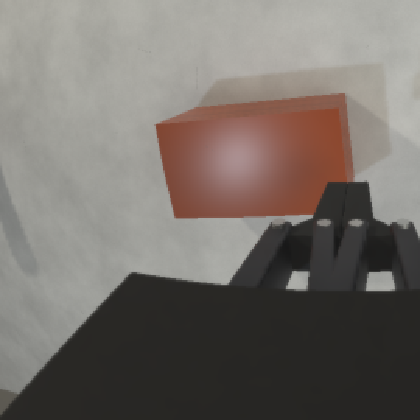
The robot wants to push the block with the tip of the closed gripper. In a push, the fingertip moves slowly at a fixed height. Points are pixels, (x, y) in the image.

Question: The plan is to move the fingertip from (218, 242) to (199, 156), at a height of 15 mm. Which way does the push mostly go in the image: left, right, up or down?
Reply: up

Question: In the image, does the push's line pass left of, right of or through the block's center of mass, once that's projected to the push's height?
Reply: Left of it

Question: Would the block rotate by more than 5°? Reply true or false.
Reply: true
